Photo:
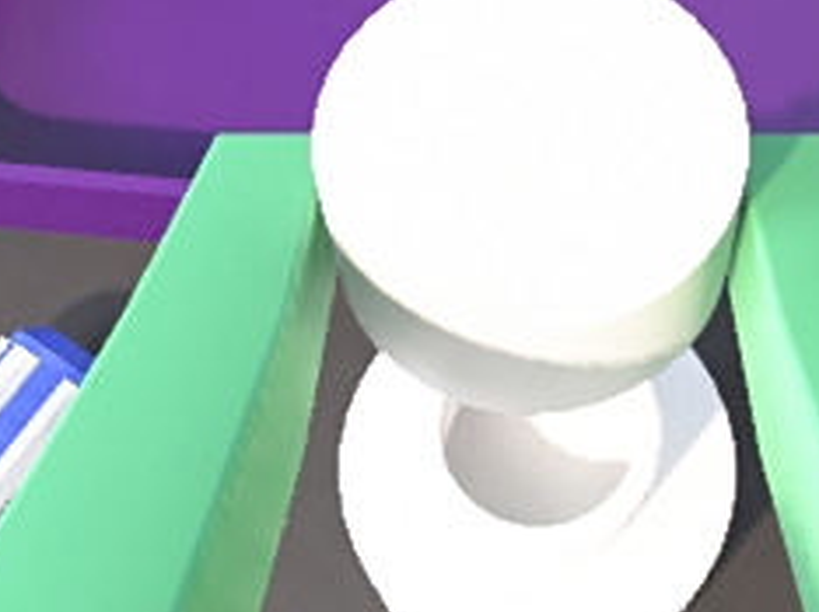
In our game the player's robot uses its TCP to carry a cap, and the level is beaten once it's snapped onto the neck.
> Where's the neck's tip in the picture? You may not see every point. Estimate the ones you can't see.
(538, 426)
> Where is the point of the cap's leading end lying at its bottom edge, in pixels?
(532, 416)
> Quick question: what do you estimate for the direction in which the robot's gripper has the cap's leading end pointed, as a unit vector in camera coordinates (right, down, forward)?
[0.01, 0.49, 0.87]
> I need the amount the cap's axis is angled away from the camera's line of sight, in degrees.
27
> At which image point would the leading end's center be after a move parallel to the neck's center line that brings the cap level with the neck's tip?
(532, 380)
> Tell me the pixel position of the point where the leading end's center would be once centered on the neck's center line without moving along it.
(540, 291)
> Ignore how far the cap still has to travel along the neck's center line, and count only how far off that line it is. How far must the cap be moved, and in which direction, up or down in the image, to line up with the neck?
5 mm down
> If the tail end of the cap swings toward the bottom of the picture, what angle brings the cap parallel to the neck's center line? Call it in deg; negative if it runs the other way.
8
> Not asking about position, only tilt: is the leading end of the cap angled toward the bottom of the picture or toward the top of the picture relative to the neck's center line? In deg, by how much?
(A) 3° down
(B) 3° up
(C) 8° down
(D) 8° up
C
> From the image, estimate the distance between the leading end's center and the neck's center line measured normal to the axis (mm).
5
